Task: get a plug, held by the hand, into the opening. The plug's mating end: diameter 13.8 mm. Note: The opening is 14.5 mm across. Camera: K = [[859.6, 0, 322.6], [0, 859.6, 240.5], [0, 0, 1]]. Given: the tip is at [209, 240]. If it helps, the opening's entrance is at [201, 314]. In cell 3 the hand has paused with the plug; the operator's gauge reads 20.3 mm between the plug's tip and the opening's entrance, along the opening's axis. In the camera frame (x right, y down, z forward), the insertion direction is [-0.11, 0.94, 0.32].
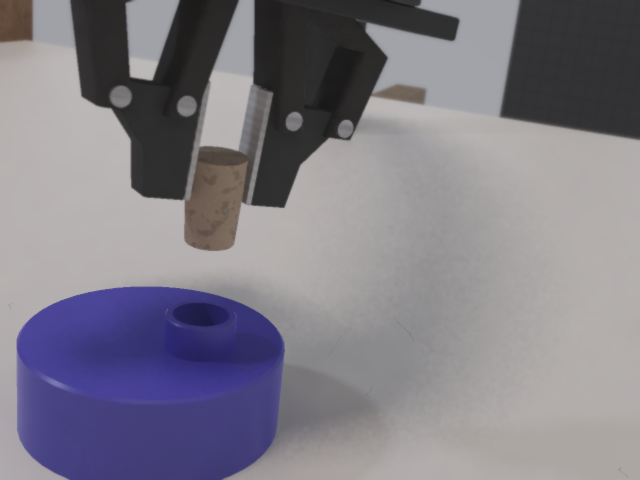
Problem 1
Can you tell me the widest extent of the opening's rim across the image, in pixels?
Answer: 57 px
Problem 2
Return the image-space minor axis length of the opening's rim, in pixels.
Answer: 23 px
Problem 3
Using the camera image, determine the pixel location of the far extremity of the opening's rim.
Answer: [202, 302]
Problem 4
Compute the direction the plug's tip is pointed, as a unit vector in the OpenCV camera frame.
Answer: [-0.13, 0.92, 0.38]
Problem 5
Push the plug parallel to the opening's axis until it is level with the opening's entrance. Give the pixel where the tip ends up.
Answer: [204, 316]
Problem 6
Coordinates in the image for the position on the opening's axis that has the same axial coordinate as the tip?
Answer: [206, 239]
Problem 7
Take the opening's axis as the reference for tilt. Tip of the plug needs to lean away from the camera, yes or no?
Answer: No
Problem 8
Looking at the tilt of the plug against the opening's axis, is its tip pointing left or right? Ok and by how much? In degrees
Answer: left, 1 deg
